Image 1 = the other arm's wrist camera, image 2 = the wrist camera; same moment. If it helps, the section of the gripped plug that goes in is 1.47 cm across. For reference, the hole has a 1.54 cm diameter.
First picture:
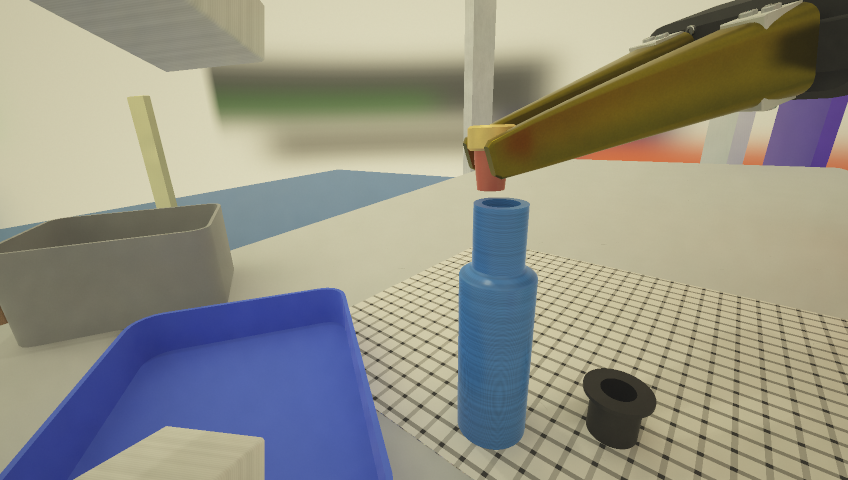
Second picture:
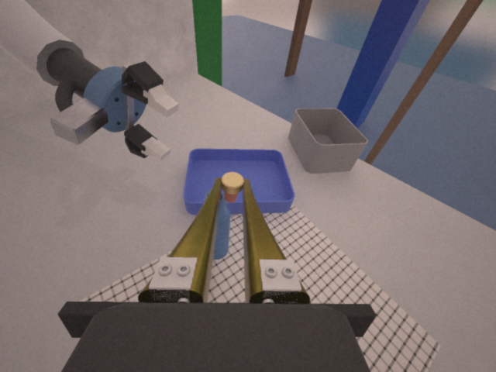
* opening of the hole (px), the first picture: (501, 203)
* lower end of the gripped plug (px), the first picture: (490, 189)
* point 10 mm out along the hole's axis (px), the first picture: (502, 178)
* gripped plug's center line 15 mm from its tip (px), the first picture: (491, 154)
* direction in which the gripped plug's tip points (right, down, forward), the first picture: [0.03, 0.96, 0.28]
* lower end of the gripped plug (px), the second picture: (230, 198)
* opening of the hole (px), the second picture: (214, 197)
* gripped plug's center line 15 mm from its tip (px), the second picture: (231, 188)
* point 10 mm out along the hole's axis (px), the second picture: (214, 190)
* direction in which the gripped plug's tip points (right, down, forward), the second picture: [-0.14, 0.68, 0.72]
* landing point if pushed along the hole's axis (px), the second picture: (230, 199)
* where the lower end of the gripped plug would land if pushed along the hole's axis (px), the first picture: (490, 195)
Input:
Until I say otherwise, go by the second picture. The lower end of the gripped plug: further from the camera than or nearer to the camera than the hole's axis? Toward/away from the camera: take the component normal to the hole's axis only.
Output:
nearer
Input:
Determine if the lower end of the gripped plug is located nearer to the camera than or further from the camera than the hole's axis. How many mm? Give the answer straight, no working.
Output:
3.5 mm nearer
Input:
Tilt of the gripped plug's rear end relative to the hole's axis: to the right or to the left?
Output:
right
